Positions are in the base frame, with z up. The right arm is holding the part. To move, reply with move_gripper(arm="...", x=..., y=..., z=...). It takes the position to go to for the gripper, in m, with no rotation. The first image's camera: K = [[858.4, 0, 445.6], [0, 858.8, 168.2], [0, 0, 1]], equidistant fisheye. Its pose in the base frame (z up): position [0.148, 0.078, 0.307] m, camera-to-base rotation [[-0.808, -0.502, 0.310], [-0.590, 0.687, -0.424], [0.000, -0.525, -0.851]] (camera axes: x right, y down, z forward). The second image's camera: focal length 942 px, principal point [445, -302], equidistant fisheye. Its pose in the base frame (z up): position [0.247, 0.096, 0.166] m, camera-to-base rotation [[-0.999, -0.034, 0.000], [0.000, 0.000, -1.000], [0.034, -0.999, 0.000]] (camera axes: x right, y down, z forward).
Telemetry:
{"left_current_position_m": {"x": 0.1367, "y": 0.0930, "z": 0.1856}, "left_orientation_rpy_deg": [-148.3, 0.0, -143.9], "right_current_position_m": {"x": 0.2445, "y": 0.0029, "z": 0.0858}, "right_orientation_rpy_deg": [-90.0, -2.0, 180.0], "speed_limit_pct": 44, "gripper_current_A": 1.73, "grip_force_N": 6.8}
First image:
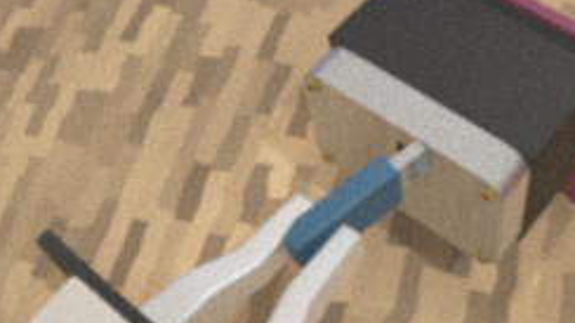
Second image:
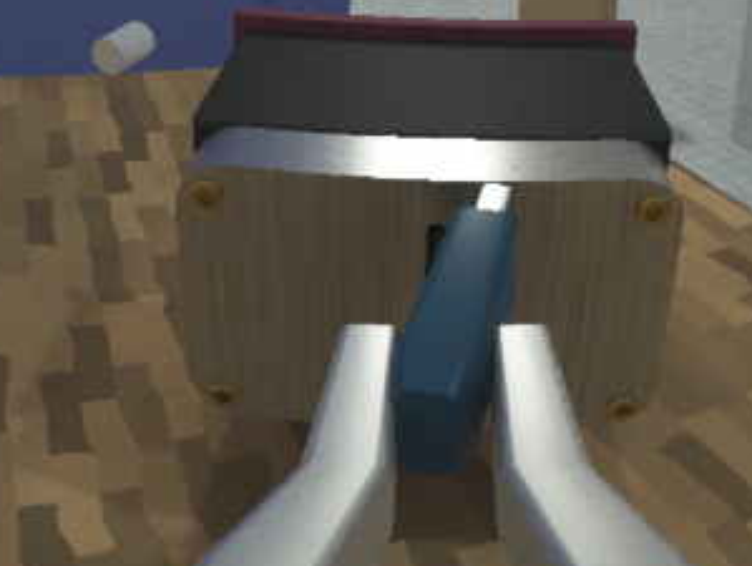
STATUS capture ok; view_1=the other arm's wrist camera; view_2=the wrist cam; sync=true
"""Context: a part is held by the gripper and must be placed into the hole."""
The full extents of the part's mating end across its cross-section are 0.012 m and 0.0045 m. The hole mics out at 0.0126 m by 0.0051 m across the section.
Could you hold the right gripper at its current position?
move_gripper(arm="right", x=0.2445, y=0.0029, z=0.0858)
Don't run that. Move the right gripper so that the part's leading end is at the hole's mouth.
move_gripper(arm="right", x=0.2526, y=0.0023, z=0.0776)
